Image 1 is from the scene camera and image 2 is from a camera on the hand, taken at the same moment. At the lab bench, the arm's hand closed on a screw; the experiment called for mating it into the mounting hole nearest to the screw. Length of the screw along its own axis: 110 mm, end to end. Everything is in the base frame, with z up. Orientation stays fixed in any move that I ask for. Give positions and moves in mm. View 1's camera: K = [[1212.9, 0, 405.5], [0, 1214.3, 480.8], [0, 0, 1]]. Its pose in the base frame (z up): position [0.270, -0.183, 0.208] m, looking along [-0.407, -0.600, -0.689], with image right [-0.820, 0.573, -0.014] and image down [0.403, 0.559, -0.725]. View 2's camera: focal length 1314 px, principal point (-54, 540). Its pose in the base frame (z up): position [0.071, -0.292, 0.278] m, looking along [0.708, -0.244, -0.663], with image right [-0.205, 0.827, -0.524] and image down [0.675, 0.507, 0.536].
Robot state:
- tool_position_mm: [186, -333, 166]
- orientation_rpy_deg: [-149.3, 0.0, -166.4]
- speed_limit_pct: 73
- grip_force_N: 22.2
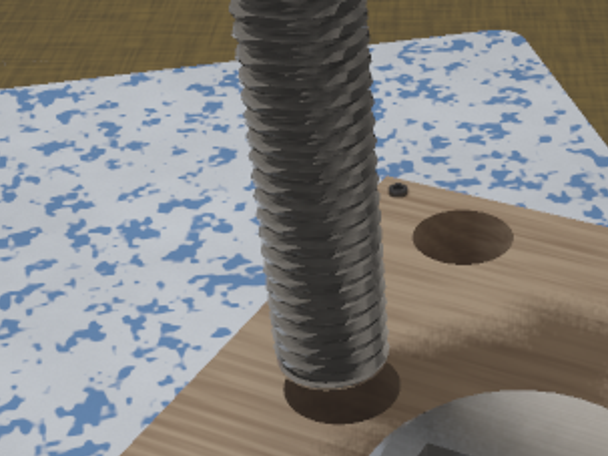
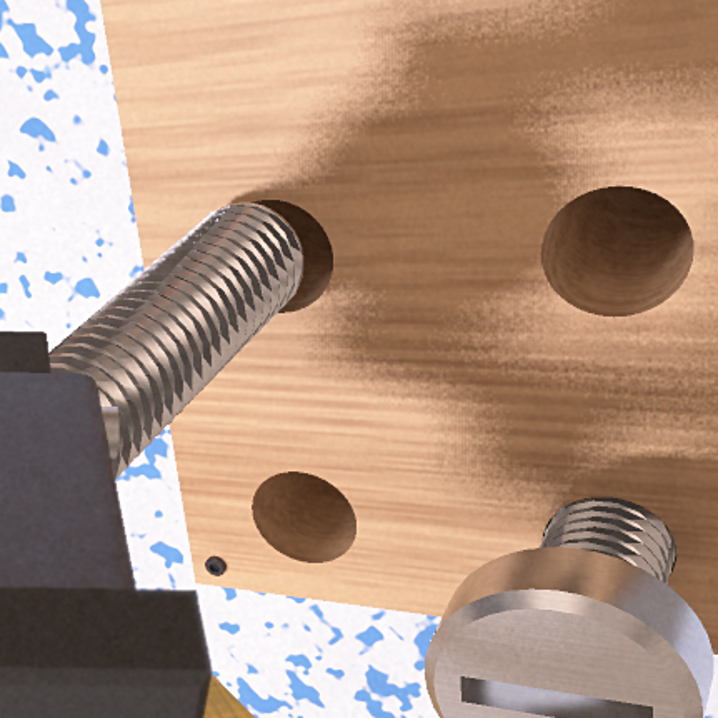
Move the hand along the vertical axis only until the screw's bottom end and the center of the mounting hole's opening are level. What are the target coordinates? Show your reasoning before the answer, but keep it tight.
Now at [186, -333, 166]
Move by [0, 0, -4]
x: 186 + 0 = 186
y: -333 + 0 = -333
z: 166 - 4 = 162
Answer: [186, -333, 162]

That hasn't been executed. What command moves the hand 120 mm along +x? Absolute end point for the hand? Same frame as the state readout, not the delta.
[306, -333, 166]

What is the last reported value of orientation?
[-149.3, 0.0, -166.4]
